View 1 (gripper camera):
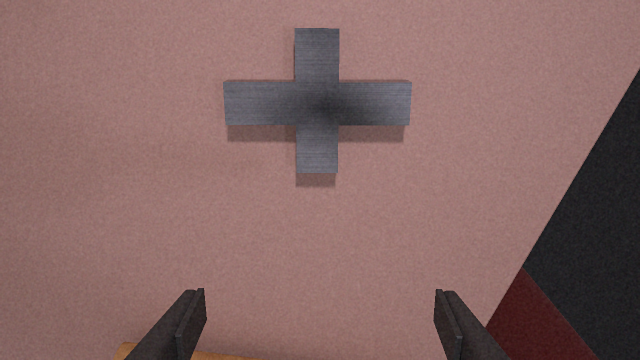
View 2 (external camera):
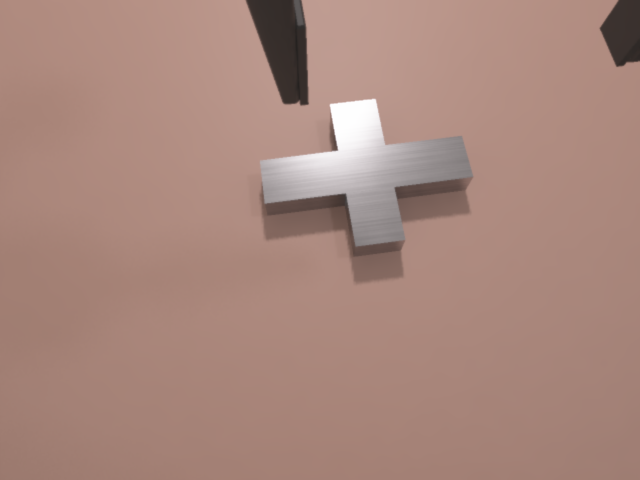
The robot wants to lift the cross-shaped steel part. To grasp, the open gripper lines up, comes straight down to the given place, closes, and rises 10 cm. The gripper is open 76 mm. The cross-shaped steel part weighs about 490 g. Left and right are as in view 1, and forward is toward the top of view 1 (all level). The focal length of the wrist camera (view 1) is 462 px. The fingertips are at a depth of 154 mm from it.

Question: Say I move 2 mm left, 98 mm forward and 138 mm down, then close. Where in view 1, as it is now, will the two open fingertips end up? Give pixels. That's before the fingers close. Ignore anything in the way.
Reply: (250, 9) and (388, 8)

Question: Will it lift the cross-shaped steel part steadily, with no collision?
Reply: No
